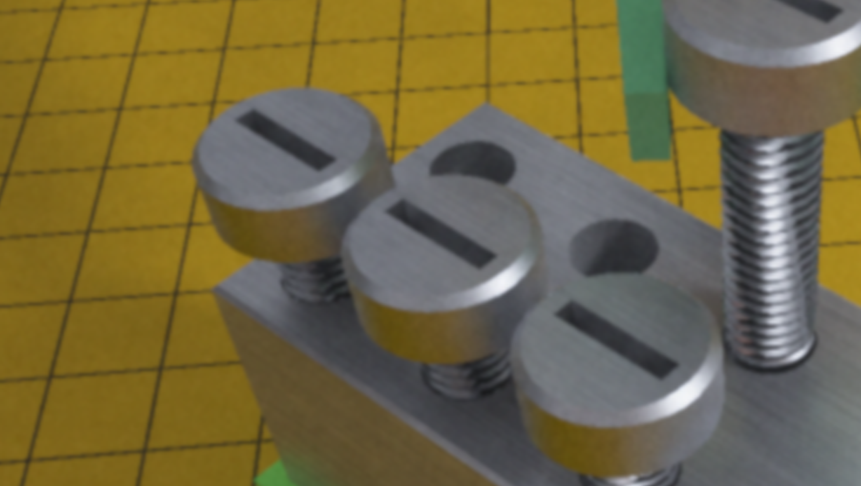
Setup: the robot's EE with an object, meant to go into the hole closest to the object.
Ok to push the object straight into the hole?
Yes. It's lined up and straight, so guide it straight in.
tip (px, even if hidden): (769,334)
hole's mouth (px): (769,339)
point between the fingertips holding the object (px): (774,124)
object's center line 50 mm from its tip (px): (771,148)
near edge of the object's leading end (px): (769,366)
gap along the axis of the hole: 1.2 mm
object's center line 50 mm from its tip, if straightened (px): (770,147)
